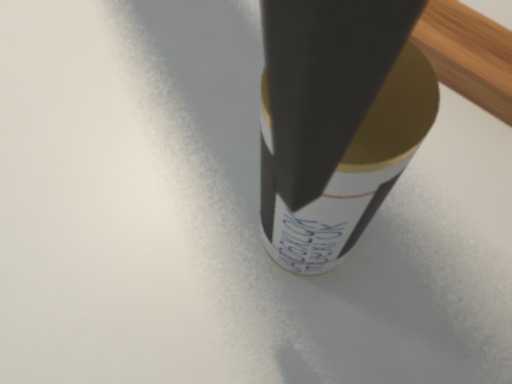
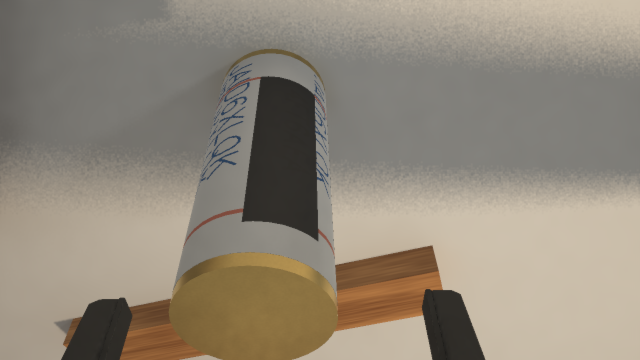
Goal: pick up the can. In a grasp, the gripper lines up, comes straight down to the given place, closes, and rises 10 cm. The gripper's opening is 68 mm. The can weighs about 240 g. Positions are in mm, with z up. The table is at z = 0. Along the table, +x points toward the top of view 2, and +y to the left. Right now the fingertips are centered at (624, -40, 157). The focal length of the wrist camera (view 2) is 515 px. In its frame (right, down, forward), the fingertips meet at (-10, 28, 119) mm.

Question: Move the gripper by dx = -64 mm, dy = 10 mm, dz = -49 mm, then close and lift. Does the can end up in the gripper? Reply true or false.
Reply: false
